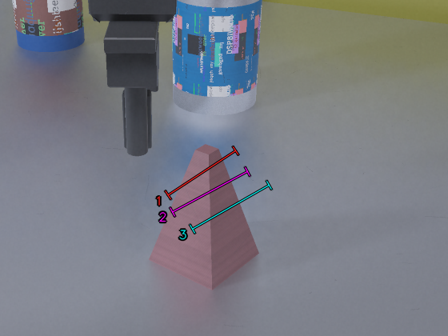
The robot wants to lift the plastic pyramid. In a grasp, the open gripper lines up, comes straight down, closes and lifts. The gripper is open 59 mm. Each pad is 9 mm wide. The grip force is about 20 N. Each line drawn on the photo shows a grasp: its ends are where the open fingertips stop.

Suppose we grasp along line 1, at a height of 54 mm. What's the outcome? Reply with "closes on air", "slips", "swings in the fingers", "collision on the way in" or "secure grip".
secure grip
